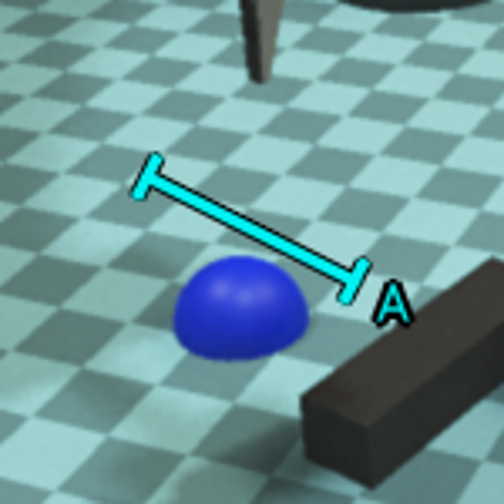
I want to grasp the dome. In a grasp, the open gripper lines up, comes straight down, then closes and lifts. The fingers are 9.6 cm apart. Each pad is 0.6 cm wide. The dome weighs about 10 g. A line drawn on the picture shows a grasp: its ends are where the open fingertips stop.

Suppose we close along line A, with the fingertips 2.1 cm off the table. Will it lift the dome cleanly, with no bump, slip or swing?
No
